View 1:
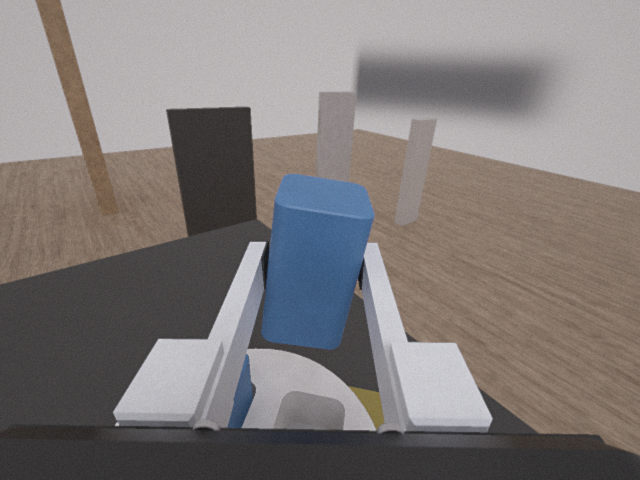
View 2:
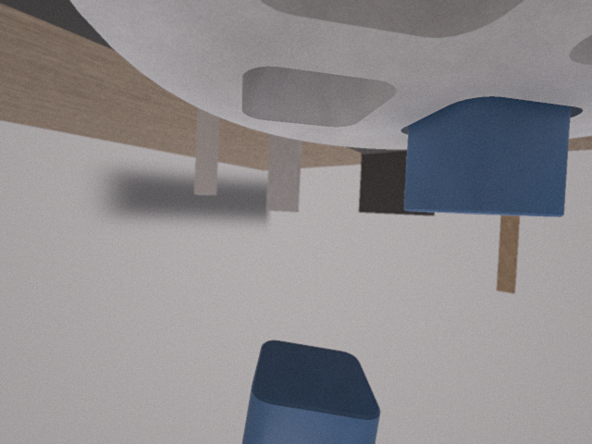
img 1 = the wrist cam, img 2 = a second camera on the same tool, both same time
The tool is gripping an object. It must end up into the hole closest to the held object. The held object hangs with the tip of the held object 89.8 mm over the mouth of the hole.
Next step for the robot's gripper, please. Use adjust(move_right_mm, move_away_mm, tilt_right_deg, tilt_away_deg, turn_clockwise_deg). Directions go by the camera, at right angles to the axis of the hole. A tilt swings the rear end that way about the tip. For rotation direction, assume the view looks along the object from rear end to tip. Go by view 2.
adjust(-5.3, -2.6, 7, 1, 10)

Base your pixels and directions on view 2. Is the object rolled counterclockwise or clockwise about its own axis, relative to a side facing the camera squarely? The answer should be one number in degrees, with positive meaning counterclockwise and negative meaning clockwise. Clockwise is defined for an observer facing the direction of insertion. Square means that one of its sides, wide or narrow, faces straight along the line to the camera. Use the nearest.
-8.9
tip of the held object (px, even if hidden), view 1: [302, 317]
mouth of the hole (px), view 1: [308, 425]
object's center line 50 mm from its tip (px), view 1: [317, 234]
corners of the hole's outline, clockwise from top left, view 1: [285, 388], [346, 401], [338, 472], [264, 454]
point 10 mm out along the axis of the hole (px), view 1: [309, 416]
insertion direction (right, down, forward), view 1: [-0.04, 0.89, 0.46]
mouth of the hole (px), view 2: [310, 104]
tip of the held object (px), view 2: [313, 370]
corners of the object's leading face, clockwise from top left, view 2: [264, 338], [355, 353], [383, 418], [251, 396]
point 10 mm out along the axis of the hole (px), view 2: [308, 134]
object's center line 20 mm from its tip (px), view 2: [303, 428]
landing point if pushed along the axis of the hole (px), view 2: [326, 107]
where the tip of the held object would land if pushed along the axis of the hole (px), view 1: [300, 421]

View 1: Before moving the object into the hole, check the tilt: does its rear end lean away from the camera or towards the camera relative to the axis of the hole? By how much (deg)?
towards, 0.7°
